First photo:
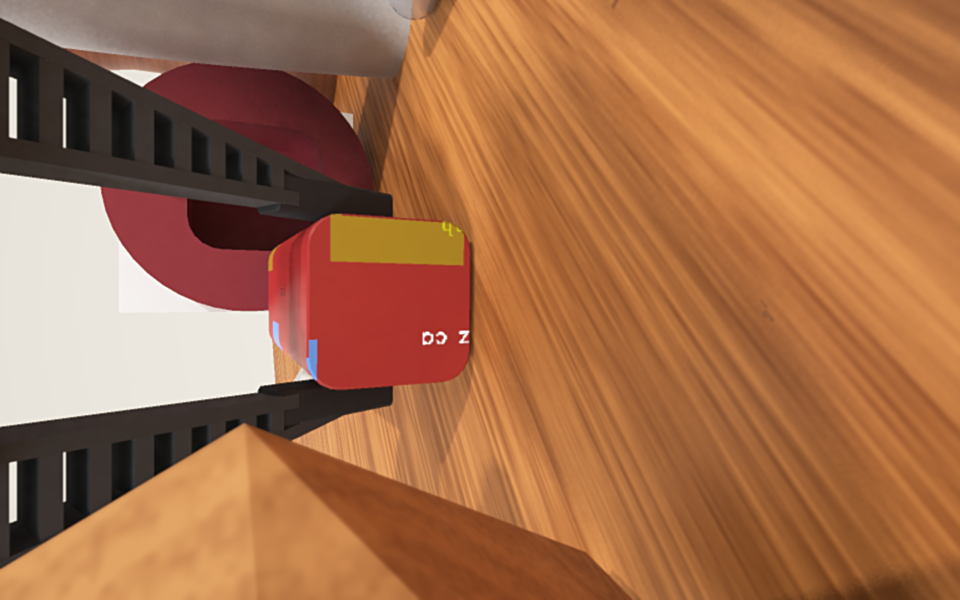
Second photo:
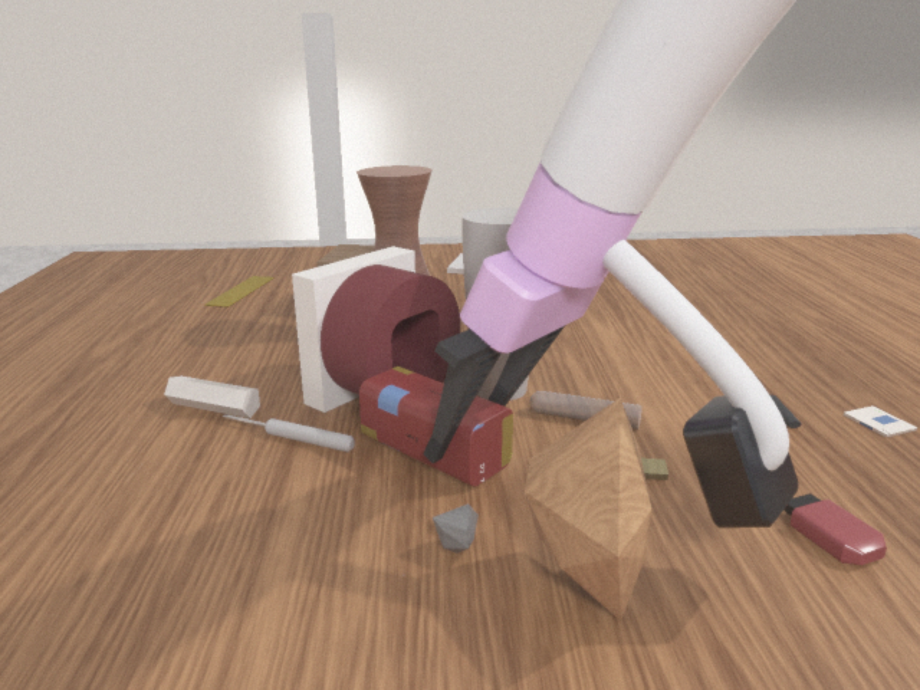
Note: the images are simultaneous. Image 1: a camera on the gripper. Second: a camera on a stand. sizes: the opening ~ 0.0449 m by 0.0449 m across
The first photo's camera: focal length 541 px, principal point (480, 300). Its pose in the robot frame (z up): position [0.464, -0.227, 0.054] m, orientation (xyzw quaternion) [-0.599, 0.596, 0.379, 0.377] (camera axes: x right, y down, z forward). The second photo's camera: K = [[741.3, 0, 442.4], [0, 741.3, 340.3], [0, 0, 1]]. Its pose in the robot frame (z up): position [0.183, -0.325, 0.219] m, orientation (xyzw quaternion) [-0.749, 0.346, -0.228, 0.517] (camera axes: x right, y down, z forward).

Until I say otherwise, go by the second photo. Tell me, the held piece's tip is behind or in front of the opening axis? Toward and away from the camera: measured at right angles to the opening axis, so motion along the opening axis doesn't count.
In front

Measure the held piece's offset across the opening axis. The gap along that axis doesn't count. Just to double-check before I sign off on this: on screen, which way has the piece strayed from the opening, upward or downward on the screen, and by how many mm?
Downward, 38.3 mm

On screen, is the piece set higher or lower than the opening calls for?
lower
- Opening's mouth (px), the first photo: (258, 187)
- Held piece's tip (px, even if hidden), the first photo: (323, 295)
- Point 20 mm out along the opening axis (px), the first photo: (262, 176)
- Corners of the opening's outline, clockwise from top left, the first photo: (187, 114), (323, 132), (323, 253), (187, 248)
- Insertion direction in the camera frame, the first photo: [-0.43, -0.01, 0.90]
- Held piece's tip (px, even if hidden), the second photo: (382, 400)
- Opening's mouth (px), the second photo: (416, 347)
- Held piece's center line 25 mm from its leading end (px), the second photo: (411, 413)
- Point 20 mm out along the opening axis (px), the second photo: (440, 355)
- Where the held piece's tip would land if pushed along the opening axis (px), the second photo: (375, 397)
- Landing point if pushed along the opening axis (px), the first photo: (320, 295)

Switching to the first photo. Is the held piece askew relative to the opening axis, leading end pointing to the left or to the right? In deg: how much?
1° left

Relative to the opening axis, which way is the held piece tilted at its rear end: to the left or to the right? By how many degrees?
1° right
